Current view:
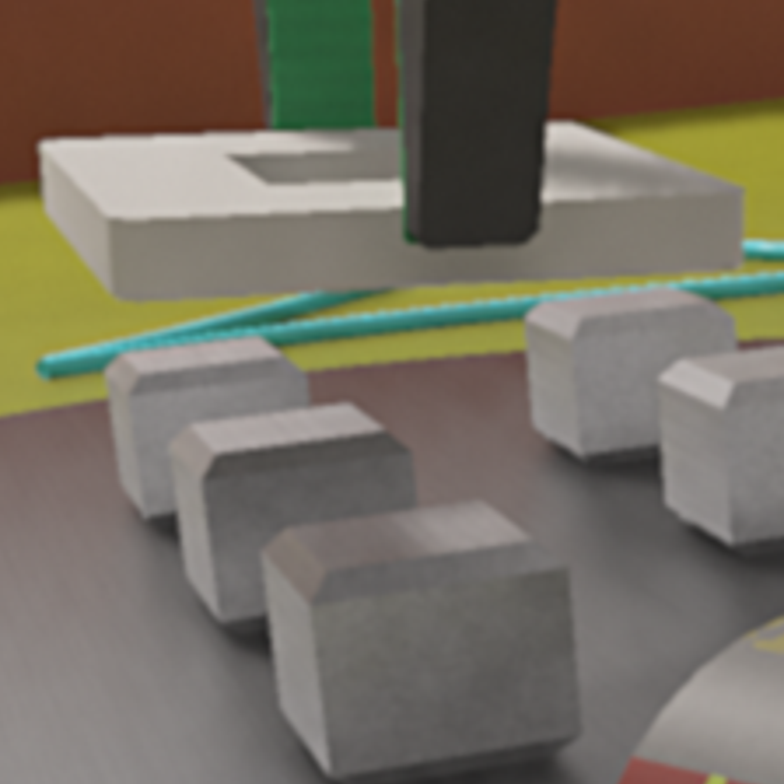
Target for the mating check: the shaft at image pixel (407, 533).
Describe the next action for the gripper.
Tilt the gripped piece's rear end 4 deg to the left and 2 deg away from the viewer, pivoting on its lower end. Move the gripped piece 0.021 m toward the viewer. Then push it straight on.

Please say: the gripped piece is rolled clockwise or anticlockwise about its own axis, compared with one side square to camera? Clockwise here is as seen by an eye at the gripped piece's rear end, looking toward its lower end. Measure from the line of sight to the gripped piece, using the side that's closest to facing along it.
anticlockwise

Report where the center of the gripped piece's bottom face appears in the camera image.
[372, 238]

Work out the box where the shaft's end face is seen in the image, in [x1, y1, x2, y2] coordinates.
[286, 500, 534, 570]

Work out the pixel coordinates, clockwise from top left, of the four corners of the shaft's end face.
[286, 527], [480, 500], [534, 539], [327, 570]

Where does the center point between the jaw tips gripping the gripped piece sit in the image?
[388, 196]

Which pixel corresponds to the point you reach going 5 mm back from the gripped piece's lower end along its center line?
[370, 177]

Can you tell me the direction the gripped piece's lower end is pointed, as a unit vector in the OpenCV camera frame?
[0.00, 0.92, 0.38]

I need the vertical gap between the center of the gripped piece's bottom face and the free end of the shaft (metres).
0.020

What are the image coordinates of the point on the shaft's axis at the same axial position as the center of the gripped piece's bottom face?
[379, 270]

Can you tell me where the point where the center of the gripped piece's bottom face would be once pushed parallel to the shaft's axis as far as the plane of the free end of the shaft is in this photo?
[398, 480]

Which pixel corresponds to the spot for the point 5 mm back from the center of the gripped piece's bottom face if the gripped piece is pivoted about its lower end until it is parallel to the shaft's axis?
[366, 177]
